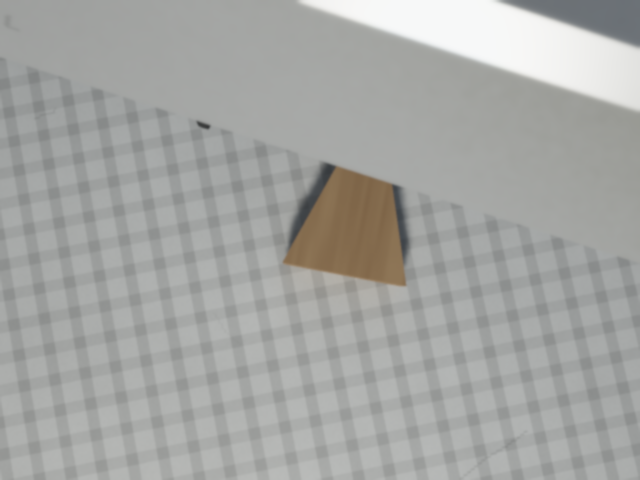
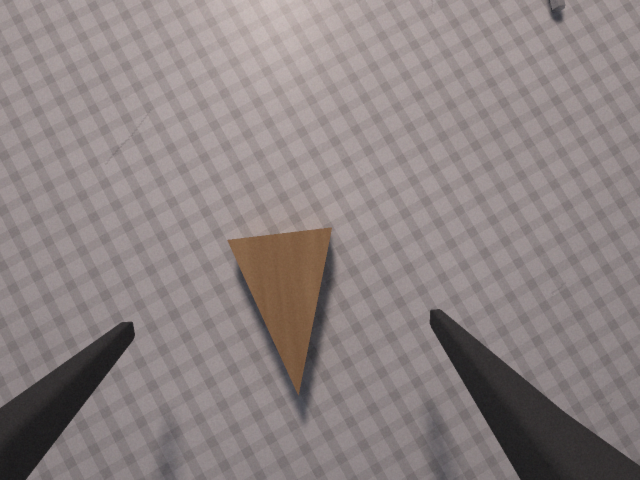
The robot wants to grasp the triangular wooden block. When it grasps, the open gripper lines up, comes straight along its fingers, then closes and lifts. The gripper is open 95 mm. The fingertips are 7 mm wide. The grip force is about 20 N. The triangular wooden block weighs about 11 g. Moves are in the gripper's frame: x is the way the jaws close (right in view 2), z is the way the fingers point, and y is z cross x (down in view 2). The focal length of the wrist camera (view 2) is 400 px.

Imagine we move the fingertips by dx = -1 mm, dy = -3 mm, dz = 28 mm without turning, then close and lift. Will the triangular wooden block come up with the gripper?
Yes.

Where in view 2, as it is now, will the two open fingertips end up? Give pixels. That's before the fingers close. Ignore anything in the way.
(159, 288) and (405, 278)
